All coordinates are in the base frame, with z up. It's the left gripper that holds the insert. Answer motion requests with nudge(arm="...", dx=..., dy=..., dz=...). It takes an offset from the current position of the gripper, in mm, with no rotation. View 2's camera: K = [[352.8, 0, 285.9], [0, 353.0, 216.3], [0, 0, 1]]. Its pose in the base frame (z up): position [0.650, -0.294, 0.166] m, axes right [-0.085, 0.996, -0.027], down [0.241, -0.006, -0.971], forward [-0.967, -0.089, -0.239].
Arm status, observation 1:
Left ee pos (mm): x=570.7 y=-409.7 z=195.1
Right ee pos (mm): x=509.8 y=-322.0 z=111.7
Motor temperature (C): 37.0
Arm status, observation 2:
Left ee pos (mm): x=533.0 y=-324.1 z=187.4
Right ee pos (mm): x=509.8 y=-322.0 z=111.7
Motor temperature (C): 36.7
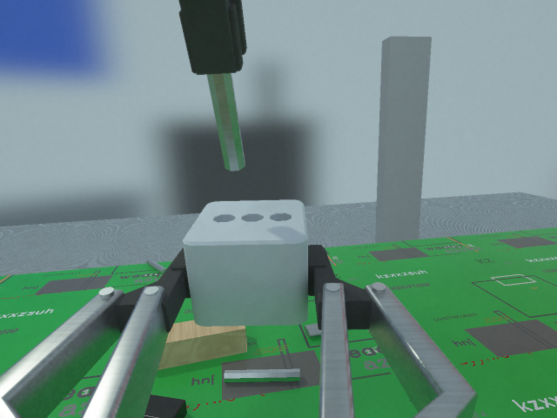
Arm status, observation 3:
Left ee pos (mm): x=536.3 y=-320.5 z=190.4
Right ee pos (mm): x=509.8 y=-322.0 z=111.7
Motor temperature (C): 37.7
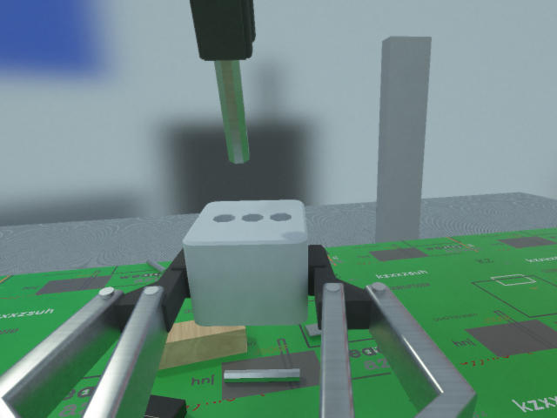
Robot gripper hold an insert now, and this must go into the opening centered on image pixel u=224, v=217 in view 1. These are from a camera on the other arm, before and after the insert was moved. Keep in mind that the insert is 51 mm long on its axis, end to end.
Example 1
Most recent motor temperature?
37.7 C

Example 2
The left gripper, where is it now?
x=536.3 y=-320.5 z=190.4

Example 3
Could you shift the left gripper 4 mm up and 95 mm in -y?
nudge(arm="left", dx=0.0, dy=-95.0, dz=4.0)

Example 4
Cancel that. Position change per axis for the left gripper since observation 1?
x=-34.4 y=89.2 z=-4.7
